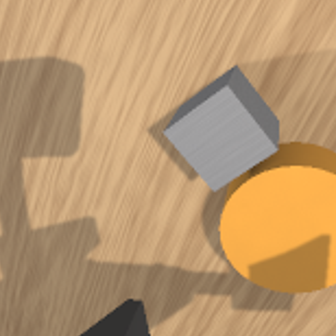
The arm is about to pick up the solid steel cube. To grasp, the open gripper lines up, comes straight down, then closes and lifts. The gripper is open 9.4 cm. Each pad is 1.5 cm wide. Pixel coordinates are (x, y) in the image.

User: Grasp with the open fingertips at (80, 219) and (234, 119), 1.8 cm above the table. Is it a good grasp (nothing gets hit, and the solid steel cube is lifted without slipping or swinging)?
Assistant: No
